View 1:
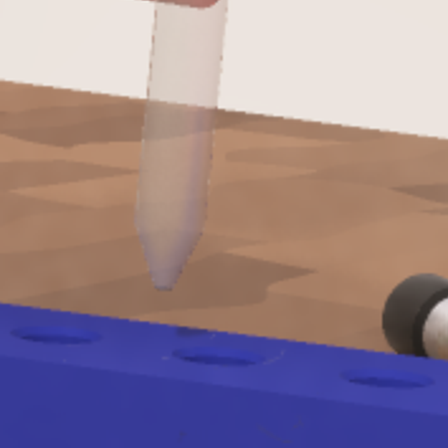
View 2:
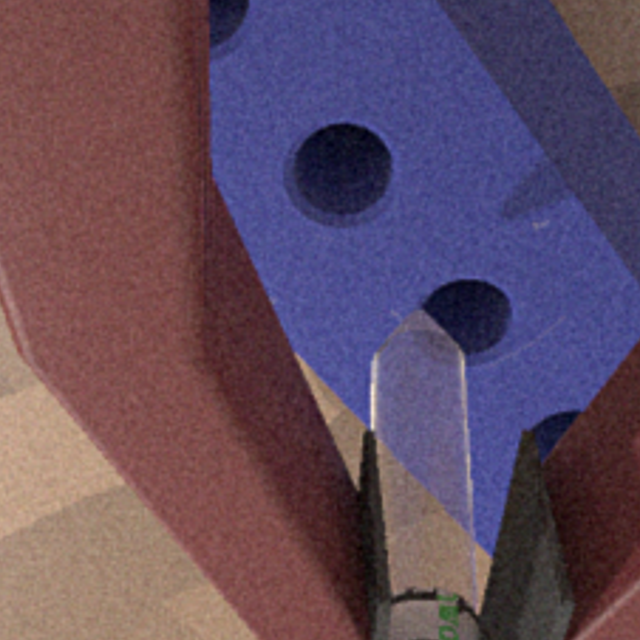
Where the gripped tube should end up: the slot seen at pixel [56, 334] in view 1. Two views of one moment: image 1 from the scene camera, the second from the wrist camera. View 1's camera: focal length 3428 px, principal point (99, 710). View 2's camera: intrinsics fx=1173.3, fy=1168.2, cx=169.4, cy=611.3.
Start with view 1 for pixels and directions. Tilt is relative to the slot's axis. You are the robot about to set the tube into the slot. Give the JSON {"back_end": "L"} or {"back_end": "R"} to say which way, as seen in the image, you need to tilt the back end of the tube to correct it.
{"back_end": "L"}

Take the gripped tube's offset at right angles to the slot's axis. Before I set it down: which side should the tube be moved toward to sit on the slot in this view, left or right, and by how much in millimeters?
Left, 17 millimeters

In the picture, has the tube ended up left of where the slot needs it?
No

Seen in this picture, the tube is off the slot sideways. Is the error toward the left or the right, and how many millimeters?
Toward the right, 17 mm

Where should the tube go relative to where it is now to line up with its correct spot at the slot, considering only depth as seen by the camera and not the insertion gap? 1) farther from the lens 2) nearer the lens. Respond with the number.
1

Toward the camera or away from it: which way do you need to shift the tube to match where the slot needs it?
Away
